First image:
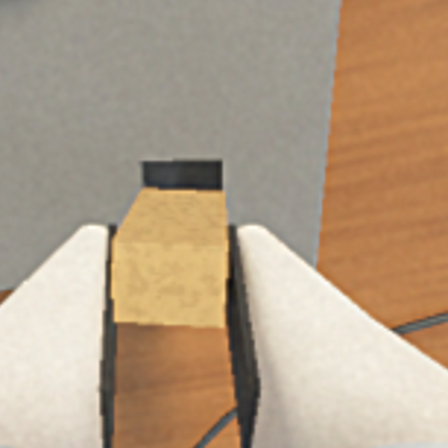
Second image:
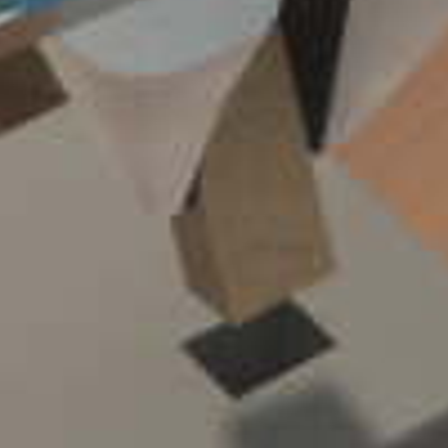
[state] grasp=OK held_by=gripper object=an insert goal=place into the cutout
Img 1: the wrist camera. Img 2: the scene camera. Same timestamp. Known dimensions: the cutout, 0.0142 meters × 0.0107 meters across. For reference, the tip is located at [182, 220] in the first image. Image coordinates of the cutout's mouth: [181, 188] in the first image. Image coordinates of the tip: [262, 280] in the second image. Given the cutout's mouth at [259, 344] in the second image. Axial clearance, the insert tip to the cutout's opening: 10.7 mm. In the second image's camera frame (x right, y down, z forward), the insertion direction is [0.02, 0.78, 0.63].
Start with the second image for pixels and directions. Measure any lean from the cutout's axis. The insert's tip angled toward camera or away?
toward
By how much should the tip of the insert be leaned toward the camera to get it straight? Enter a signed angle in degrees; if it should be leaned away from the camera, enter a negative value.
-10.4°
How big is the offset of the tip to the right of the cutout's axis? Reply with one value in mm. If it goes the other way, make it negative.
0.6
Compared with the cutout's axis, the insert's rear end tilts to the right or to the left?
Left
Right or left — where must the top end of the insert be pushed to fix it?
It must be pushed to the right.
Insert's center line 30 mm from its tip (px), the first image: [171, 272]
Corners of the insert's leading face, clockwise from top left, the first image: [141, 188], [225, 192], [222, 252], [140, 248]
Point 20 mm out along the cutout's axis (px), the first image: [181, 242]
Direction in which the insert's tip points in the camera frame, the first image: [0.10, -0.30, 0.95]
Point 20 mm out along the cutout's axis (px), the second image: [255, 214]
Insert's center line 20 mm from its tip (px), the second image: [224, 129]
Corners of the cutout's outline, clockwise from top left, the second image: [178, 344], [282, 289], [339, 344], [234, 401]
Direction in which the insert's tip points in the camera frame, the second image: [0.20, 0.86, 0.47]
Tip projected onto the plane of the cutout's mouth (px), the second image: [264, 349]
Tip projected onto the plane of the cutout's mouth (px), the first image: [182, 193]
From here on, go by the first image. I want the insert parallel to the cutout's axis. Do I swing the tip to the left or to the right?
Left
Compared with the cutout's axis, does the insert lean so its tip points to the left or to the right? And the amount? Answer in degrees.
Right, 2.8°
